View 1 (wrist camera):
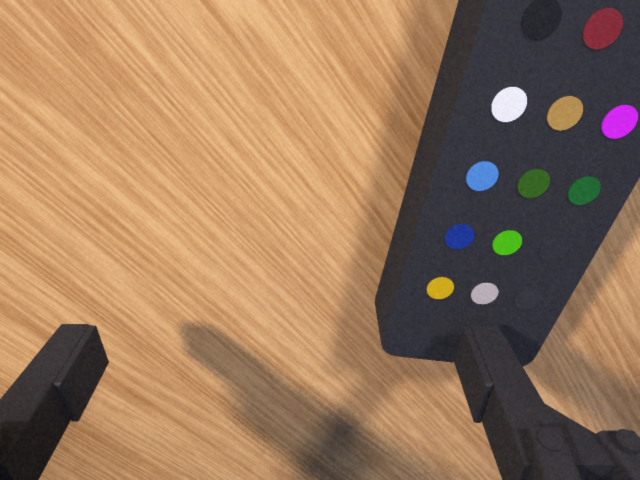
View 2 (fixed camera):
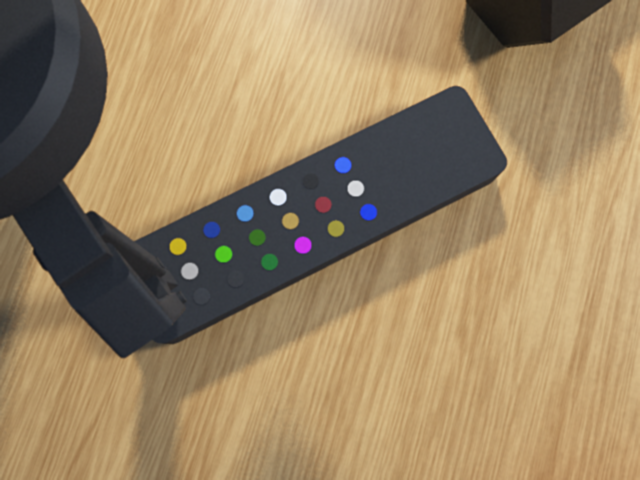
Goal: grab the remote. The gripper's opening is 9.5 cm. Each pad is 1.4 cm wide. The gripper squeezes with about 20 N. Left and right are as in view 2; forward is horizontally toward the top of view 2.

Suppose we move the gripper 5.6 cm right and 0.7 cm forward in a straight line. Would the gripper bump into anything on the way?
No
